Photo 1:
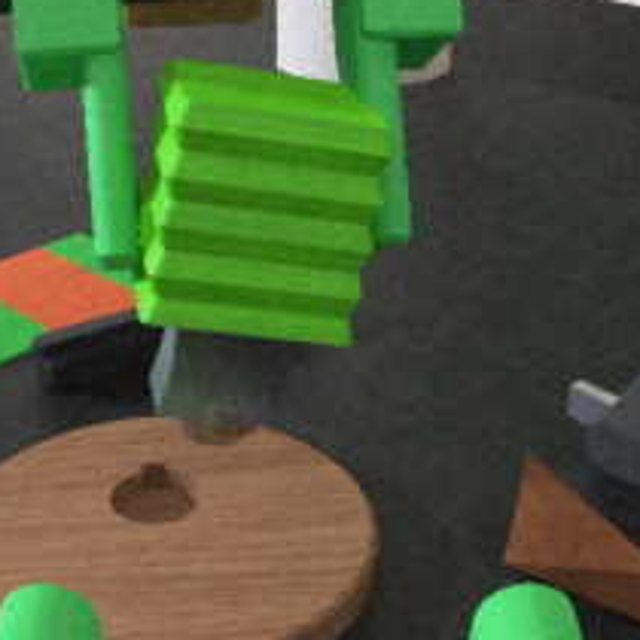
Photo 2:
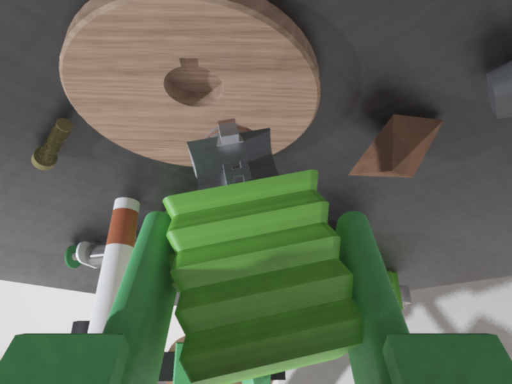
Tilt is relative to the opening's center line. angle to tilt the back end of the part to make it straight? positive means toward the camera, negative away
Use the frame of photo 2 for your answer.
-5°

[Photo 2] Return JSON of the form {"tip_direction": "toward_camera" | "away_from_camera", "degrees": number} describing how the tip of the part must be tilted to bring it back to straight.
{"tip_direction": "toward_camera", "degrees": 5}

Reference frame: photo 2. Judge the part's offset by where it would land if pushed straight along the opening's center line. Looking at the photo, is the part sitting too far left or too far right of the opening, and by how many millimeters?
Too far right, 11.1 mm

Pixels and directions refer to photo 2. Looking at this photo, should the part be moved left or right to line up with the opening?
It should be moved left.

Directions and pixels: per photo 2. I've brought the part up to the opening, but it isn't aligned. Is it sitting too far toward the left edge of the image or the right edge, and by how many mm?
The right edge, 11.1 mm

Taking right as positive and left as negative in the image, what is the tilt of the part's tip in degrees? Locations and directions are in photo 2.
-11°

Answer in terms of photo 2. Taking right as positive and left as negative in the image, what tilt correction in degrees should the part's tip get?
11°

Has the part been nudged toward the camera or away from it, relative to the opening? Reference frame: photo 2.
Away from it

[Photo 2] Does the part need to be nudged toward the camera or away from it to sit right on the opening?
Toward it

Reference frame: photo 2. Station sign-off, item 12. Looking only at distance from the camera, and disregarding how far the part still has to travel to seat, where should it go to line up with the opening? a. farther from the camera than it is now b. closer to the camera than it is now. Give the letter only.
b
